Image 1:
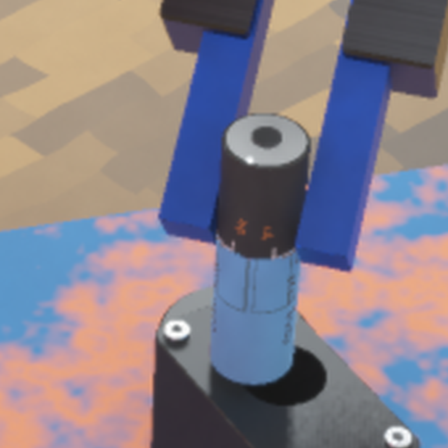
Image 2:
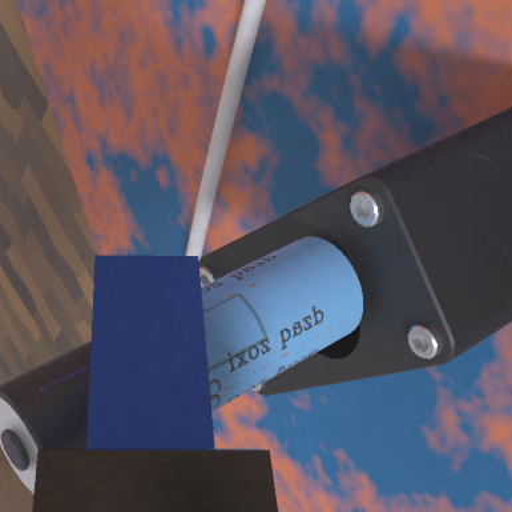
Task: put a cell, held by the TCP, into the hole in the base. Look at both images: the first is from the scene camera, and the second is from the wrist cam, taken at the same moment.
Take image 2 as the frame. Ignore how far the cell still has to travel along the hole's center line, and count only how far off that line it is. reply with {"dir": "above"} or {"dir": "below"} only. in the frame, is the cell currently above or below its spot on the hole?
{"dir": "above"}
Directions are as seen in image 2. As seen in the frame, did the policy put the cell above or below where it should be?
Above
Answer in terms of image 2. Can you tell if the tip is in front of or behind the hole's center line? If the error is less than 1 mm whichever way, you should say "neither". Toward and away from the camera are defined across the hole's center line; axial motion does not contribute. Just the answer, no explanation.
In front
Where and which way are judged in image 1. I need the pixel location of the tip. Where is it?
[251, 355]
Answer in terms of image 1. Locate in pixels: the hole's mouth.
[283, 374]
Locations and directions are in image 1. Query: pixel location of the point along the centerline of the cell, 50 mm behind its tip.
[261, 204]
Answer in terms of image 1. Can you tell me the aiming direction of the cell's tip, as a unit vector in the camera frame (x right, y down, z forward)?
[-0.02, 0.81, 0.58]
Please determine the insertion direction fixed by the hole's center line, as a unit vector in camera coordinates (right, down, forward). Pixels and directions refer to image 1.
[-0.02, 0.81, 0.58]
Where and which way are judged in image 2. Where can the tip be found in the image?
[324, 286]
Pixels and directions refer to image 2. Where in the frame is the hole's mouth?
[320, 310]
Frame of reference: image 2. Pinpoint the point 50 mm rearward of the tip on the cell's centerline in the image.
[118, 395]
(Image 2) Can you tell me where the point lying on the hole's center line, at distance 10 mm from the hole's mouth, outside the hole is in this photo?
[284, 329]
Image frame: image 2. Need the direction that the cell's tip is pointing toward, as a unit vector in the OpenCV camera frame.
[0.79, -0.42, 0.44]
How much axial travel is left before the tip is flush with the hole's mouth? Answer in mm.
2.4 mm
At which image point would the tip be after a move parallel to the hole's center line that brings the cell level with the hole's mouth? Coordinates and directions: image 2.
[333, 281]
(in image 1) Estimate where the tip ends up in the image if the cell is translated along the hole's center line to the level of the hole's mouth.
[250, 362]
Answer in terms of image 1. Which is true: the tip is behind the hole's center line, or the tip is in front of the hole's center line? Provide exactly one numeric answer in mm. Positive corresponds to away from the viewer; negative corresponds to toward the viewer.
+3.2
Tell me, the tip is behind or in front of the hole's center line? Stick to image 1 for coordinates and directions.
Behind
